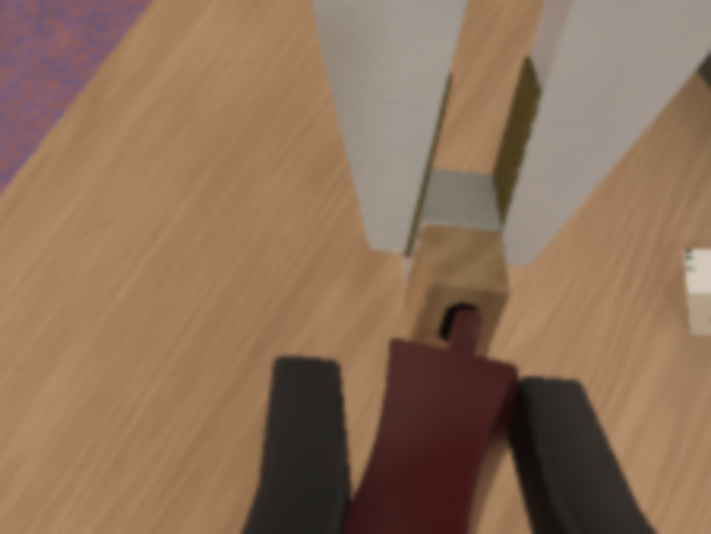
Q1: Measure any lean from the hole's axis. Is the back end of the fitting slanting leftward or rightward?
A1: It slants leftward.
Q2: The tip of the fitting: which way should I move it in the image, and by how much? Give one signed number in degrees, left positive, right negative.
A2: 18°
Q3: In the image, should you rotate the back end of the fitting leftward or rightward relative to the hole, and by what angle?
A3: Rightward, 18°
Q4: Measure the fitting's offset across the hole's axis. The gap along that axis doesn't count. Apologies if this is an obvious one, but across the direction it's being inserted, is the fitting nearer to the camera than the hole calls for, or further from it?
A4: nearer
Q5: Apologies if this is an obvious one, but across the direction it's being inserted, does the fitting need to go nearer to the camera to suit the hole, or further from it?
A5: further
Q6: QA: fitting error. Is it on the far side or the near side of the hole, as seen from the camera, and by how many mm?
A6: Near side, 3.3 mm
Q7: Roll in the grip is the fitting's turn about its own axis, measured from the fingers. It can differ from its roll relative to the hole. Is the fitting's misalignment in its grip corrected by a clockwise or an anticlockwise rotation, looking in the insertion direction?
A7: Clockwise
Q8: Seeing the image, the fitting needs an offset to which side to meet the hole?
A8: The left
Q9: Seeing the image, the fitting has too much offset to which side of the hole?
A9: The right
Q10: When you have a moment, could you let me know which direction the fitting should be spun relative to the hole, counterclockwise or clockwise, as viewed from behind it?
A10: Clockwise
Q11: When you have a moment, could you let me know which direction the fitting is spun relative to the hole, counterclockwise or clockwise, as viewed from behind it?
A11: Counterclockwise
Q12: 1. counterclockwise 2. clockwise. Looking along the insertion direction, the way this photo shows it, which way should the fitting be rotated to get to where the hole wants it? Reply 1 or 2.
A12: 2
